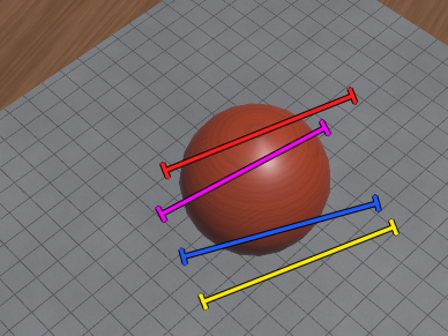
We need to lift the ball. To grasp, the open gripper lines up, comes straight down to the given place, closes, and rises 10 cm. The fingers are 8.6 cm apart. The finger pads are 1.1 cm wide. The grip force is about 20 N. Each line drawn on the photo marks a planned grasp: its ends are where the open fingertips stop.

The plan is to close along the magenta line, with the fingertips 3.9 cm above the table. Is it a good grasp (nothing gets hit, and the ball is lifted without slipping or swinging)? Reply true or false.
true
